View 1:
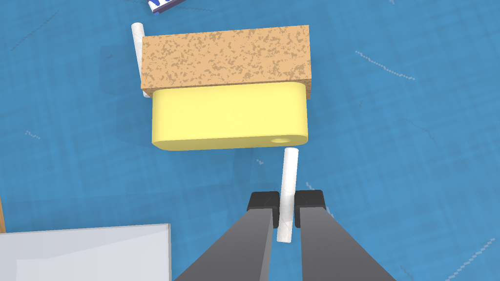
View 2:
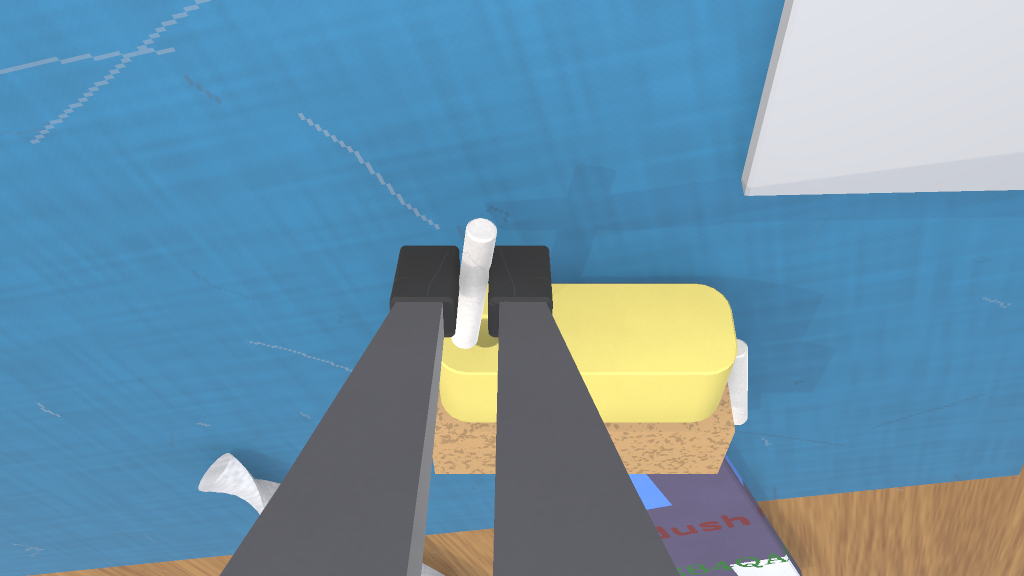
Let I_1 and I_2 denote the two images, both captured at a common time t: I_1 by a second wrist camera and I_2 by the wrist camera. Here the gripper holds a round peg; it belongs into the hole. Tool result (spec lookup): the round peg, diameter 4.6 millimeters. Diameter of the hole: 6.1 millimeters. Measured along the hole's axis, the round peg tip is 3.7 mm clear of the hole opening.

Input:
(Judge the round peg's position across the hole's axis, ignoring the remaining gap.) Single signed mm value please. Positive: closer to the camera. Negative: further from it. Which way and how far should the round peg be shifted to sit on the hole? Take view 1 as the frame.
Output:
-4.1
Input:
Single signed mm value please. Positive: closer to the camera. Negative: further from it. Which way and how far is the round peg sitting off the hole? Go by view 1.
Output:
4.1
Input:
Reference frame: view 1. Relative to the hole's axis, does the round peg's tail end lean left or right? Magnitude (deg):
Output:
left, 7 deg
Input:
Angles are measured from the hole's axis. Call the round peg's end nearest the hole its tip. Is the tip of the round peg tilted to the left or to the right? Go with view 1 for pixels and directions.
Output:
The tip is tilted to the right.
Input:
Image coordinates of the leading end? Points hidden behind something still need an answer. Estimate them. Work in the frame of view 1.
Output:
(291, 148)
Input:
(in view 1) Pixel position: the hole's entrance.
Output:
(281, 140)
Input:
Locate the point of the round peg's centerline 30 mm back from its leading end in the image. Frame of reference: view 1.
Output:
(283, 239)
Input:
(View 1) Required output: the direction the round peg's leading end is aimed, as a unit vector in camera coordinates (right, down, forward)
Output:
[0.10, -0.97, 0.20]
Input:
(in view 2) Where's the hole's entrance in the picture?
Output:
(485, 330)
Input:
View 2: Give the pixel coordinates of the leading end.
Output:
(464, 338)
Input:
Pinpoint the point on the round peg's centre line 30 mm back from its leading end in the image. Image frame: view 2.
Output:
(481, 232)
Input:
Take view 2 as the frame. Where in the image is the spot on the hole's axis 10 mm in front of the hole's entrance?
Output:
(484, 299)
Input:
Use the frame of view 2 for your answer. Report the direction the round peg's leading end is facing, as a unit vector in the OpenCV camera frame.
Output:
[-0.12, 0.57, 0.81]
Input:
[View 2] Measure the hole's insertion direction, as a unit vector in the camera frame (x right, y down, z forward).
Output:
[0.00, 0.58, 0.81]
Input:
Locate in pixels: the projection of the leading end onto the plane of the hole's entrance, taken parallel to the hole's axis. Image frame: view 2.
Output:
(465, 349)
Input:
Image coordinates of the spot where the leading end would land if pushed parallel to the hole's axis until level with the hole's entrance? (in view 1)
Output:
(291, 137)
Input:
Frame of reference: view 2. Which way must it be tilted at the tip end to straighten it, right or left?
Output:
right
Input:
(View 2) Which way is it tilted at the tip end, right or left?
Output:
left
